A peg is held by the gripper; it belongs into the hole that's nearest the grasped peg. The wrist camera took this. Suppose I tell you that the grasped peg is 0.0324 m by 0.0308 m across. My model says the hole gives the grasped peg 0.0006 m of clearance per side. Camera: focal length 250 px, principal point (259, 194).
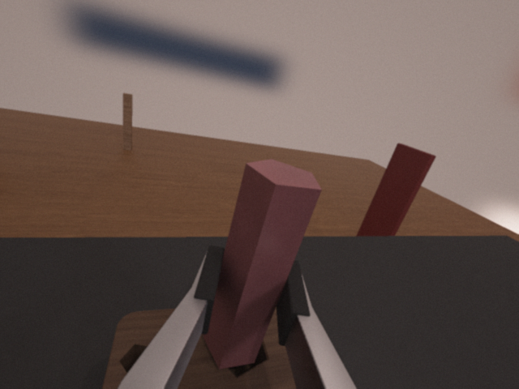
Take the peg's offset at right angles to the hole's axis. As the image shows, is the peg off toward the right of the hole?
No
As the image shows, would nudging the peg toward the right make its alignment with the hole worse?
No
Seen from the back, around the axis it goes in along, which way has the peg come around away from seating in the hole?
Clockwise
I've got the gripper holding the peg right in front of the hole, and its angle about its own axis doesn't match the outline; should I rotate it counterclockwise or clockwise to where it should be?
Rotate it 16° counterclockwise.
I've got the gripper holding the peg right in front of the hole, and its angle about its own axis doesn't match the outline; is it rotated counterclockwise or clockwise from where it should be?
It's rotated 16° clockwise from where it should be.
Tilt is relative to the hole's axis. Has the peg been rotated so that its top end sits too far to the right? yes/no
yes
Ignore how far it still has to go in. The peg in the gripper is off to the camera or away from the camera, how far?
To the camera, 2.8 mm.
